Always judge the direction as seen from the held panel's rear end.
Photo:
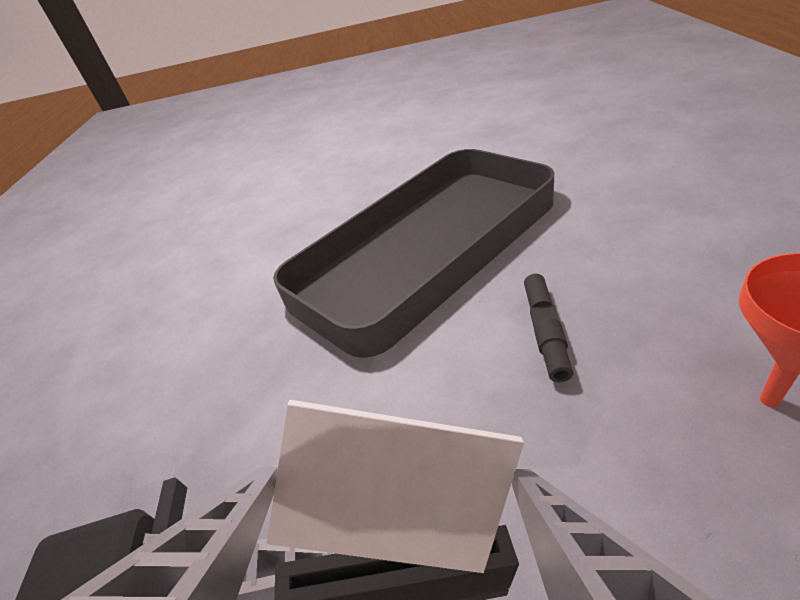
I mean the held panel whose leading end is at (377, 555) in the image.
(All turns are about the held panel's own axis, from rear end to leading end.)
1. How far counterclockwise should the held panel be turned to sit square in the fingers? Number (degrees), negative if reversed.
-2.3
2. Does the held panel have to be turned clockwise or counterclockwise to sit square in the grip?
clockwise
